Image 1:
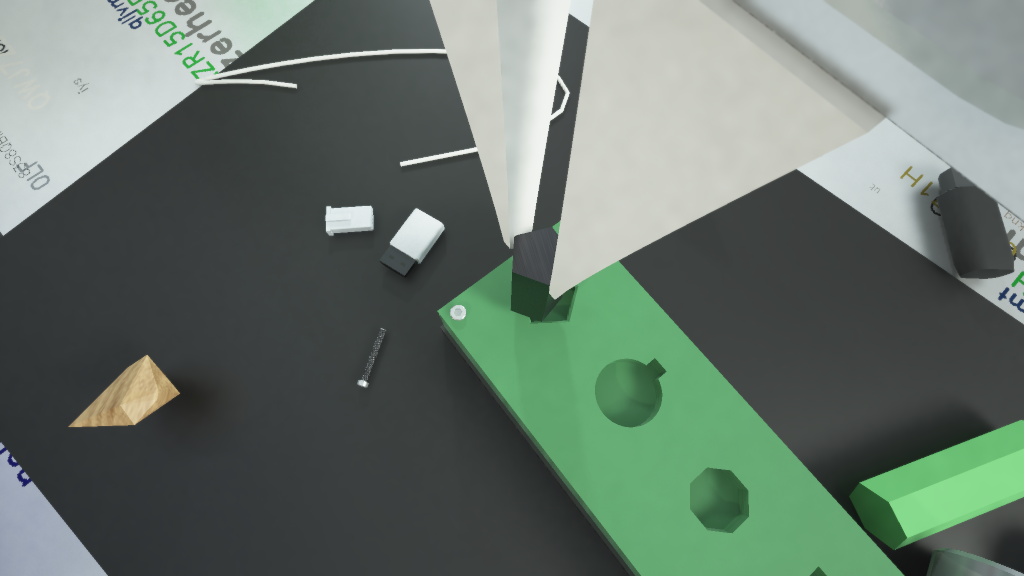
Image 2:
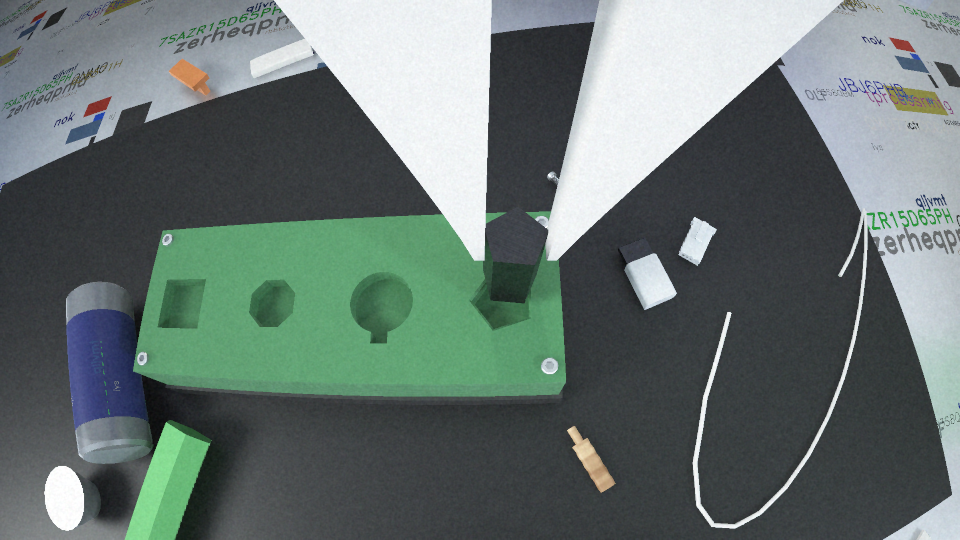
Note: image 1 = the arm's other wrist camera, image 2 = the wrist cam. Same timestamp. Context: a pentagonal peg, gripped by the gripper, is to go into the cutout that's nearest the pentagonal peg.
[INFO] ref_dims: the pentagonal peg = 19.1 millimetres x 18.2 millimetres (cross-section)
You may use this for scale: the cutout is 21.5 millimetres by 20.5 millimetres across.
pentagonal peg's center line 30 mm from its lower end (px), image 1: (539, 262)
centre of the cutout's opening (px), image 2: (503, 299)
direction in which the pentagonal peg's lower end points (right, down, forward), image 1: [-0.01, 0.36, 0.93]
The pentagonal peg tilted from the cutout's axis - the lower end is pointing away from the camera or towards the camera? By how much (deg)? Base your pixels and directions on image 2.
away, 2°
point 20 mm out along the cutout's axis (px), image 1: (553, 279)
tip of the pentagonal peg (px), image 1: (534, 296)
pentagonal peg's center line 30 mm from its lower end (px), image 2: (514, 244)
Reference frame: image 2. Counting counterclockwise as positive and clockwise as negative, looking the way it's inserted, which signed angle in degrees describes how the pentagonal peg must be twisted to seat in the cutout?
24°
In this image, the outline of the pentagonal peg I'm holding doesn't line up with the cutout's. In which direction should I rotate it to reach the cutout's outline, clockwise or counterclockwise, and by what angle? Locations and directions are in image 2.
Counterclockwise, 24°.
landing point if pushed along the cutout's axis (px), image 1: (533, 300)
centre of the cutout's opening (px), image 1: (547, 296)
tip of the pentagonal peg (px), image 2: (509, 280)
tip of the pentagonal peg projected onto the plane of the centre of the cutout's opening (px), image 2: (509, 285)
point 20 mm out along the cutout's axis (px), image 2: (502, 277)
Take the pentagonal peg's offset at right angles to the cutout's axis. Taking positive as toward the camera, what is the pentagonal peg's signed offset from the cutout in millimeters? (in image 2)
-5 mm
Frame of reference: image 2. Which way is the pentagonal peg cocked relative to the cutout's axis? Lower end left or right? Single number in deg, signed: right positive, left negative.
-3
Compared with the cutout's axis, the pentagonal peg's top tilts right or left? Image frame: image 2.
right
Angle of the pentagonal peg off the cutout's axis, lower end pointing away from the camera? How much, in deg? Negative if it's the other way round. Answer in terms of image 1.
-3
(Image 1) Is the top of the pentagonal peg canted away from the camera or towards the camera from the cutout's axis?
away
